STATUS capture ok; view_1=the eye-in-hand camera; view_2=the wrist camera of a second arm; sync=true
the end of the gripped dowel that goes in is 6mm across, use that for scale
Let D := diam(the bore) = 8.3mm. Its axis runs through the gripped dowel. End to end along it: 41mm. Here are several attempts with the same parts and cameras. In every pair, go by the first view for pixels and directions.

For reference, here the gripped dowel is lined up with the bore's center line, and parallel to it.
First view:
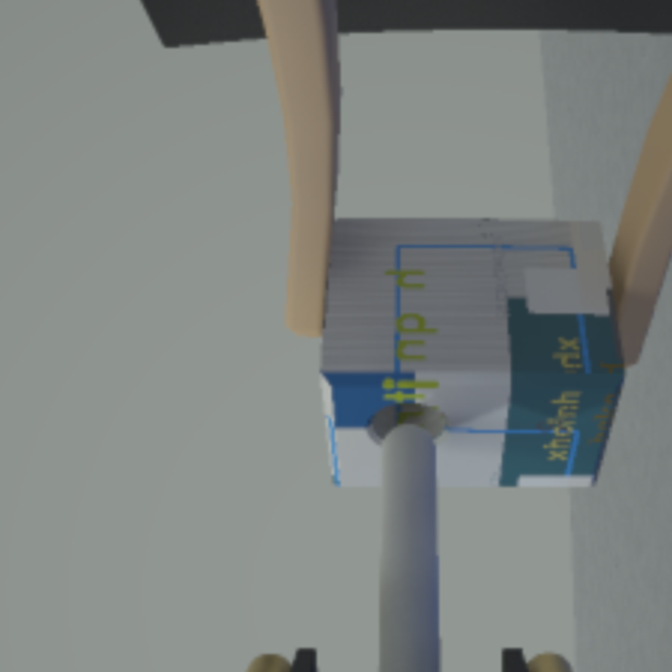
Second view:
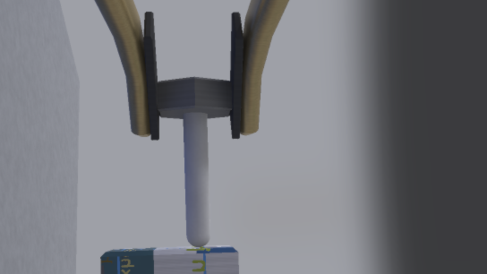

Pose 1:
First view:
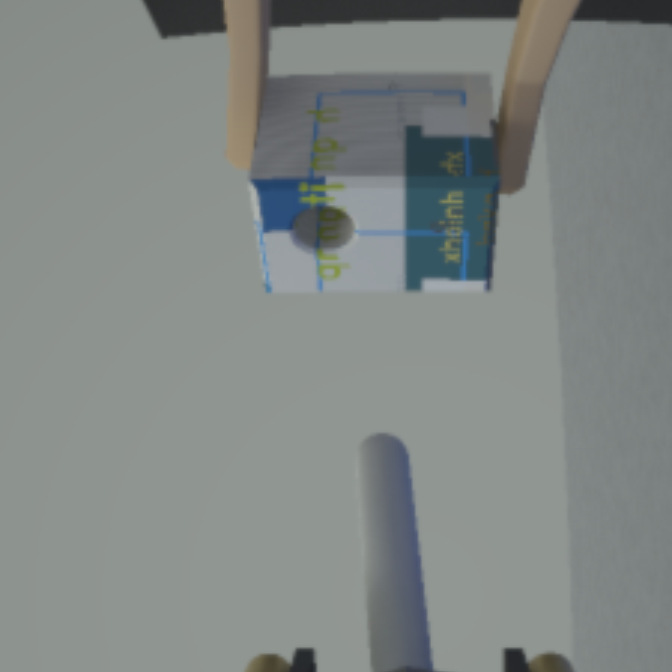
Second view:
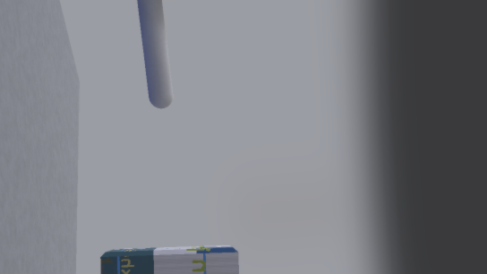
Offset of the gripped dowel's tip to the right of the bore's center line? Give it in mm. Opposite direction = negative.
8.0
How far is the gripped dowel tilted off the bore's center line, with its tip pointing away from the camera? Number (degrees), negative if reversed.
4
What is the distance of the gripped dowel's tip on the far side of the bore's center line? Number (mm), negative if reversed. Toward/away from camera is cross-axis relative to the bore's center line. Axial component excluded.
-1.1
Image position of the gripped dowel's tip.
[380, 439]
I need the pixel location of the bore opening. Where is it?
[323, 231]

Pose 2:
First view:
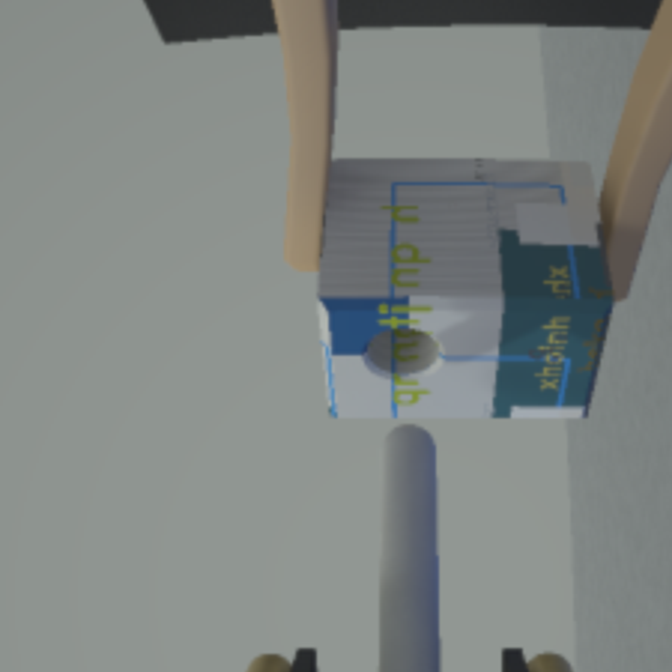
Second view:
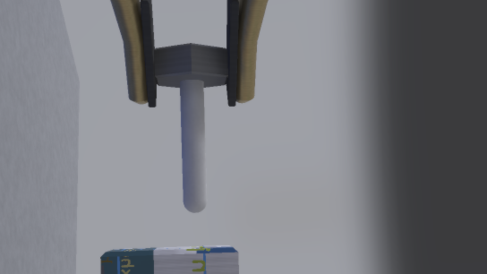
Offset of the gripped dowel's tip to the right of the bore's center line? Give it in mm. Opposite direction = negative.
0.6
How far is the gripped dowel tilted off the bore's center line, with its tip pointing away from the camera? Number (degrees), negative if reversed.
0
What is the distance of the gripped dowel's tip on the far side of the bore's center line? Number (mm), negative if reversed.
2.4
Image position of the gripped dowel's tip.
[408, 429]
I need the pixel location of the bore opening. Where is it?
[403, 355]
